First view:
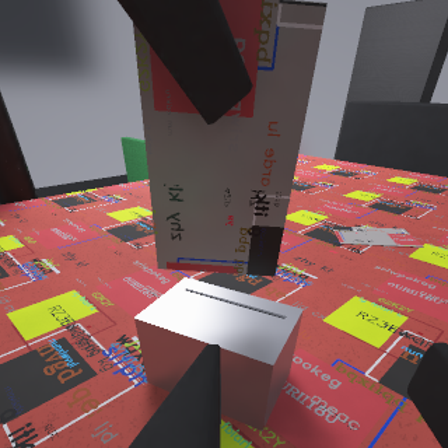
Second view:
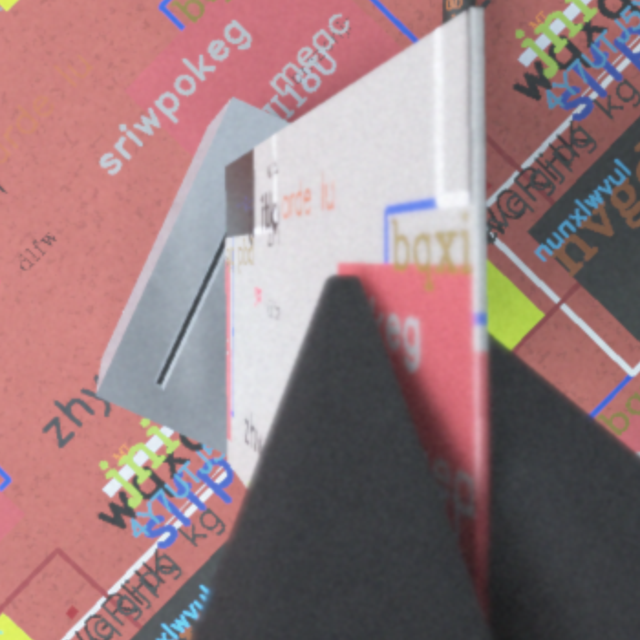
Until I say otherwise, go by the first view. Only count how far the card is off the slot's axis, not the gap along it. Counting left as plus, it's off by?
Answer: 8 mm
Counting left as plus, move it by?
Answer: -8 mm
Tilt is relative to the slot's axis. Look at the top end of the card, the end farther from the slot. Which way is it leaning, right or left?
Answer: Right
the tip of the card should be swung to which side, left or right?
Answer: right
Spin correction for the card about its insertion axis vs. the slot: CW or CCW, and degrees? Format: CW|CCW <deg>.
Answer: CW 25
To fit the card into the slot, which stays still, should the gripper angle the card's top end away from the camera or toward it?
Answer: Angle the top end 3 degrees away from the camera.
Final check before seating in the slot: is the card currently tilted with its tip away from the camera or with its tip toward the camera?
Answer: It is tilted with its tip 3° away from the camera.
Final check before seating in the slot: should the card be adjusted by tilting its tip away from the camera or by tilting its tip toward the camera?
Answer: It should be adjusted by tilting its tip 3° toward the camera.
